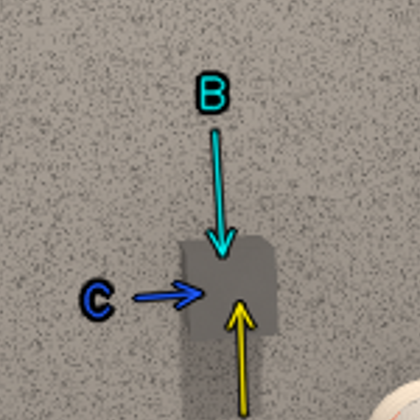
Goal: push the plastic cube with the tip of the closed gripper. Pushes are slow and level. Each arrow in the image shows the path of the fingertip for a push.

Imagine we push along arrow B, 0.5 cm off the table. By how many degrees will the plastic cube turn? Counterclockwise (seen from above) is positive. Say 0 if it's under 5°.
0
